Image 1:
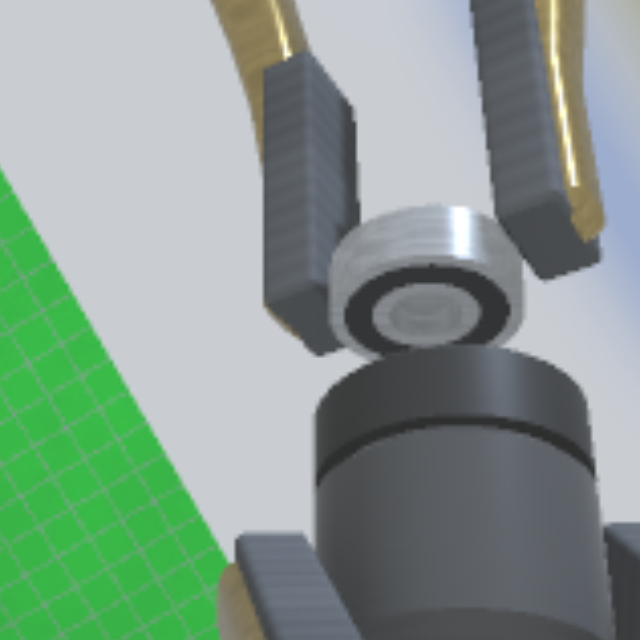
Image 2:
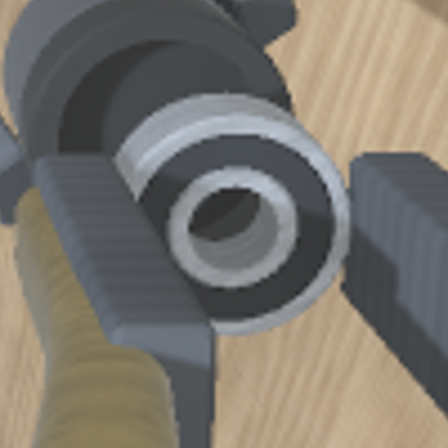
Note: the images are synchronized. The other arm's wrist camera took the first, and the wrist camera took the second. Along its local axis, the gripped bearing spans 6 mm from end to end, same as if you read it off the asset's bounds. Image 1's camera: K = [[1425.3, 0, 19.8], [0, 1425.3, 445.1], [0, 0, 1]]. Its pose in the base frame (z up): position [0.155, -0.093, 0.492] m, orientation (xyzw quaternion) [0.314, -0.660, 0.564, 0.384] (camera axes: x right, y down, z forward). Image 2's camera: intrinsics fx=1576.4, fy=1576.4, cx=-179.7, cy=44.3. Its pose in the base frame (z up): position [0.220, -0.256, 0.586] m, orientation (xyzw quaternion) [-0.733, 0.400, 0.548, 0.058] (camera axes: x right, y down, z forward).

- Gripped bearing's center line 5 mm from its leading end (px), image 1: (424, 271)
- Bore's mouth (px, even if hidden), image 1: (447, 419)
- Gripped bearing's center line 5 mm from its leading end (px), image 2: (231, 225)
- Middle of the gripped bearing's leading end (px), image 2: (216, 201)
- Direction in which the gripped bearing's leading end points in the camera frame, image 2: [0.04, -0.25, 0.97]
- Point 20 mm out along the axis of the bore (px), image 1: (436, 233)
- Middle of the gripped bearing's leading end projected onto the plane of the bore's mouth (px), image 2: (183, 151)
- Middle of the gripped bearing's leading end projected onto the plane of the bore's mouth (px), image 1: (431, 430)
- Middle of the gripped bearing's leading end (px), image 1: (425, 315)
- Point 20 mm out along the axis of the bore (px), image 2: (216, 226)
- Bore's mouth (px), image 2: (162, 140)
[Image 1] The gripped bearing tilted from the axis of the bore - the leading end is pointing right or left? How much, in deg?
Left, 1 deg
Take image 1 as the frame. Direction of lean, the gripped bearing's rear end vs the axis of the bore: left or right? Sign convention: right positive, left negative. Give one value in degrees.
1
